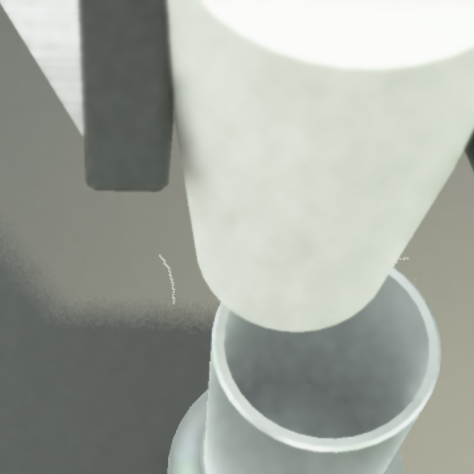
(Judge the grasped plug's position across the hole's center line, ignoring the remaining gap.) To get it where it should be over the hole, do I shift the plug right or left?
right
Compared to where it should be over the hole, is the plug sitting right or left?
left
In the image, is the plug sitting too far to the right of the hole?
No
